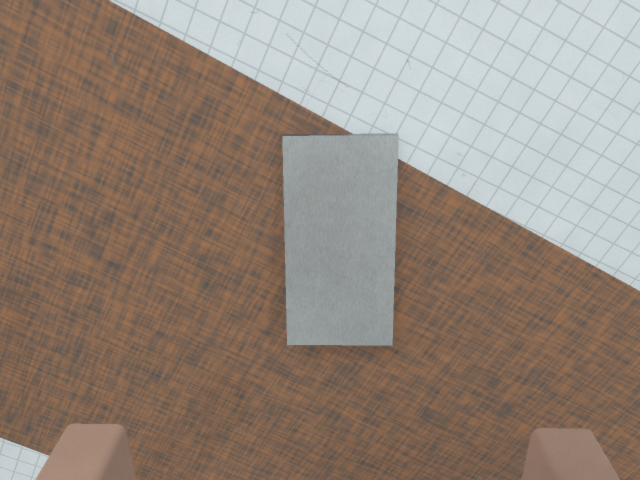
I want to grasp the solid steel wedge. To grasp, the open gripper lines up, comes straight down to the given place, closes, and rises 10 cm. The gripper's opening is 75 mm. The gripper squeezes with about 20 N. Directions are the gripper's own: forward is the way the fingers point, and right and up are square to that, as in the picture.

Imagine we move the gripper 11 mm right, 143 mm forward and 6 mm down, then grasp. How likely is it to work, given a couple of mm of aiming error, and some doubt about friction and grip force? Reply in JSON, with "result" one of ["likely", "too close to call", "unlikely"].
{"result": "too close to call"}

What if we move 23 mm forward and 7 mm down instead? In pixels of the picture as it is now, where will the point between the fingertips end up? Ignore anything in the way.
[327, 415]

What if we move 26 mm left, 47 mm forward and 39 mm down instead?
[241, 436]
